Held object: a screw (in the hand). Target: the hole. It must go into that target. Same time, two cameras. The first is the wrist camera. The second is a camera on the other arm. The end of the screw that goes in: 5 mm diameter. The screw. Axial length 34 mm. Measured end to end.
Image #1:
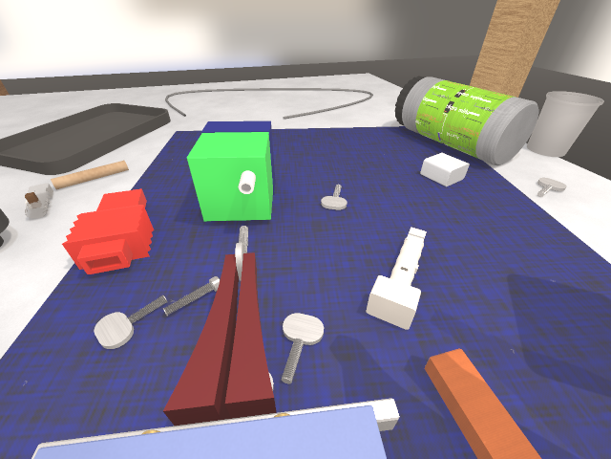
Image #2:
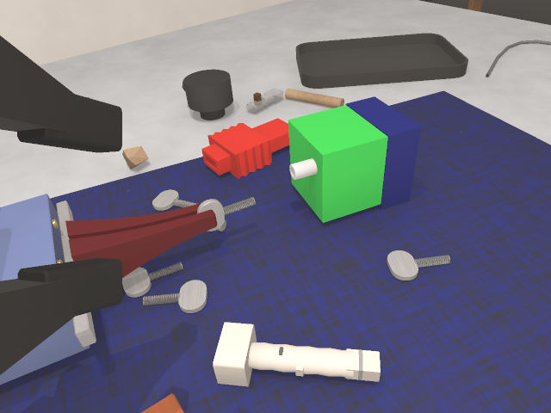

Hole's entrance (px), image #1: x=246, y=188
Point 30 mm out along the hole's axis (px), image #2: x=244, y=185
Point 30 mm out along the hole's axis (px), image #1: x=239, y=216
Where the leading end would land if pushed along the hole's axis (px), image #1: x=248, y=204
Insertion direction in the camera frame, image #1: [-0.04, -0.63, 0.78]
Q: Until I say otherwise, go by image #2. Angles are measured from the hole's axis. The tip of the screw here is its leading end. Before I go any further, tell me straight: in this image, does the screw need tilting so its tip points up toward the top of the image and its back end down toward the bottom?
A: No
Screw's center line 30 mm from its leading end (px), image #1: x=241, y=266
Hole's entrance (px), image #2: x=292, y=172
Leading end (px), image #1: x=244, y=228
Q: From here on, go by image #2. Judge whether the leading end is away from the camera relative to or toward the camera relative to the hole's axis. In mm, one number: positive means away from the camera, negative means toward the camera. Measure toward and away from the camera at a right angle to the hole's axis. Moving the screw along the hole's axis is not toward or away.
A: +6.8
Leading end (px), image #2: x=253, y=200
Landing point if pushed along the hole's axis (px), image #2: x=293, y=188
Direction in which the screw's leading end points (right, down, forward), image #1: [-0.12, -0.62, 0.77]
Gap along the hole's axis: 25.7 mm
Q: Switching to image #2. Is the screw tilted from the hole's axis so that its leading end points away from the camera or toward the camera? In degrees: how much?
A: Away, 3.2°
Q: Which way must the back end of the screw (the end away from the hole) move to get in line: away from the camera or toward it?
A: Away from the camera
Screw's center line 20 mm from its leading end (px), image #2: x=222, y=211
